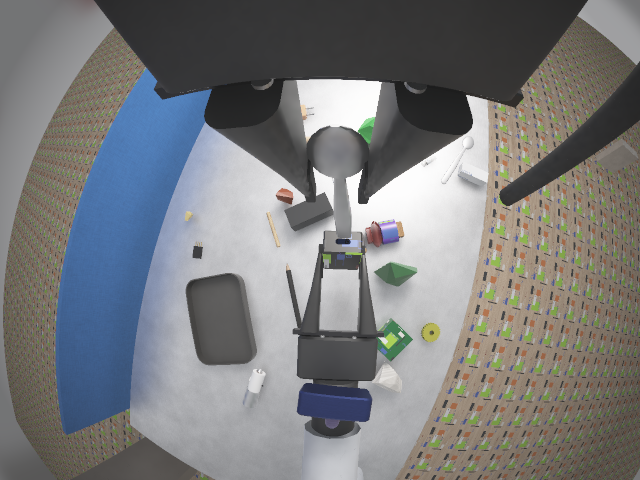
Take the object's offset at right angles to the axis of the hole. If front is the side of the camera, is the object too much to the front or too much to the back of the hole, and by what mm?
Too much to the front, 4.6 mm.

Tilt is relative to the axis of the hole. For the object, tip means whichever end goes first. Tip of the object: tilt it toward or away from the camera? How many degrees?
Toward, 13°

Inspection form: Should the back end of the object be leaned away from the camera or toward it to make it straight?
The back end should be leaned 13° away from the camera.

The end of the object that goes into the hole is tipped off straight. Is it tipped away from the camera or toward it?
away

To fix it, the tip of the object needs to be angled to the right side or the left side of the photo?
It needs to be angled to the left side.

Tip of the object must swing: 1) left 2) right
1

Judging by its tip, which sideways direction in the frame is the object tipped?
Right
